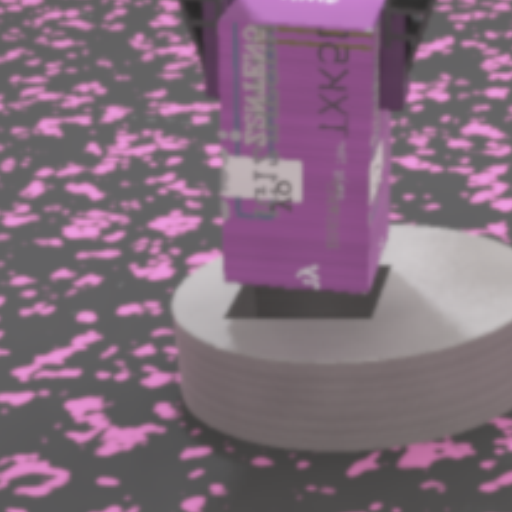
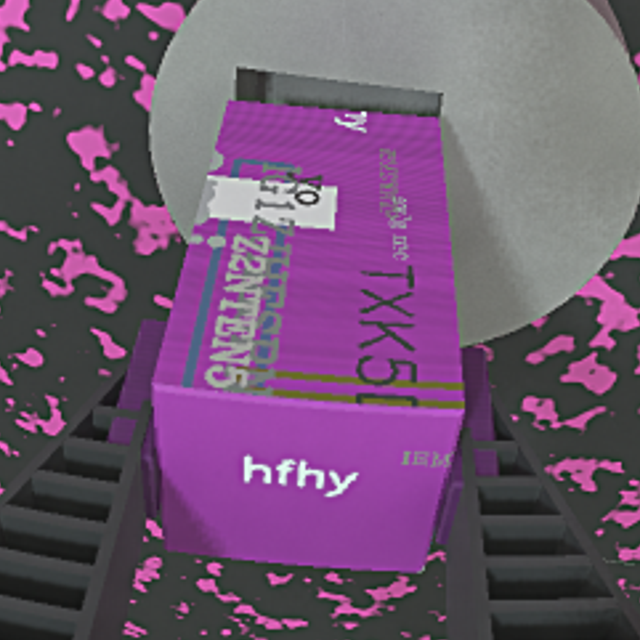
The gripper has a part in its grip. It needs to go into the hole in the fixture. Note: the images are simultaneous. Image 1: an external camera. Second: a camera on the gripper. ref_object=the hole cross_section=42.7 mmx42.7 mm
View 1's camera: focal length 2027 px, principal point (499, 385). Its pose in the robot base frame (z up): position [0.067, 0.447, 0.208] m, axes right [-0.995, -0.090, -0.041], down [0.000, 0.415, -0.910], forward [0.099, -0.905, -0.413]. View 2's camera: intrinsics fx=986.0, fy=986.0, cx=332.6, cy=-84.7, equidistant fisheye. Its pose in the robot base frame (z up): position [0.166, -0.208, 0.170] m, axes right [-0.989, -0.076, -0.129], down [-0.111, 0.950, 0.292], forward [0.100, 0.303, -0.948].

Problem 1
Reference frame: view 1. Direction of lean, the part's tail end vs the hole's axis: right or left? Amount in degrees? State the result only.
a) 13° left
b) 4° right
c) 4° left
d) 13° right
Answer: b
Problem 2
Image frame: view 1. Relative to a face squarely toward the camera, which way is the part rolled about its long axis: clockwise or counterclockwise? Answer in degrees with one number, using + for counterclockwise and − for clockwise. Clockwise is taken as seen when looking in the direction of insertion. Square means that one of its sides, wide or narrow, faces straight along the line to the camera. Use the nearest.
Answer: -10
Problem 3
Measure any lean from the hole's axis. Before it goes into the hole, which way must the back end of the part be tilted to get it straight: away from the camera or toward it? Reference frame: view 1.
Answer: The back end must be tilted 3° away from the camera.
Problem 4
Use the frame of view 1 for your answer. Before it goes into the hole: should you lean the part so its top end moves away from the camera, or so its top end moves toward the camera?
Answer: away
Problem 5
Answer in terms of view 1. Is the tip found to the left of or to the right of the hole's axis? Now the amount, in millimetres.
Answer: 0.3 mm right
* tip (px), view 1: (308, 260)
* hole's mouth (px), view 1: (309, 291)
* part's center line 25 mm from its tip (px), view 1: (308, 179)
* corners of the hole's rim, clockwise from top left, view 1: (252, 265), (392, 264), (371, 319), (222, 319)
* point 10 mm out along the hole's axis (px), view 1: (307, 258)
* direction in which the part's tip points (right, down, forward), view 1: [-0.04, 0.89, 0.46]
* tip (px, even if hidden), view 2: (326, 192)
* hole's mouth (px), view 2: (330, 168)
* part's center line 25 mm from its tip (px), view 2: (319, 270)
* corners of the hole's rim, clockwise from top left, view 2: (236, 66), (443, 93), (418, 259), (230, 233)
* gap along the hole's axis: 9.5 mm
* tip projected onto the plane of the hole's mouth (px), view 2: (332, 168)
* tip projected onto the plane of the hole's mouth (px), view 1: (311, 290)
